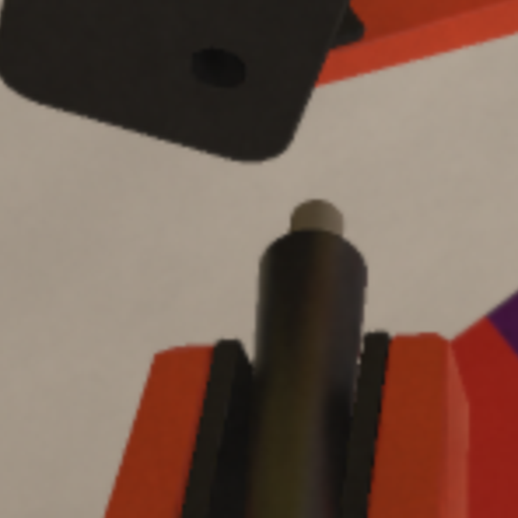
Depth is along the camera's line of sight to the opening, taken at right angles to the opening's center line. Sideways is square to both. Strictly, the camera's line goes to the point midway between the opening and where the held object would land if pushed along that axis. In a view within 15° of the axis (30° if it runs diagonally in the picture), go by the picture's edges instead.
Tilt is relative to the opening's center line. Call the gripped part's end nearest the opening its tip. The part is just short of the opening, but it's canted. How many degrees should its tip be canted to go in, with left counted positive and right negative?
-2°
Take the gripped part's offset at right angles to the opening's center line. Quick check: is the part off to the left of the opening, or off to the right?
It's off to the right.
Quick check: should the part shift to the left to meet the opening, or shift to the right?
It should shift to the left.
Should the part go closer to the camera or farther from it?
Closer
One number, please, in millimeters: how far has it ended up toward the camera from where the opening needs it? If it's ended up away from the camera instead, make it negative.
-4.6 mm
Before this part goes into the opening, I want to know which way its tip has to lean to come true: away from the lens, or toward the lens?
Toward the lens
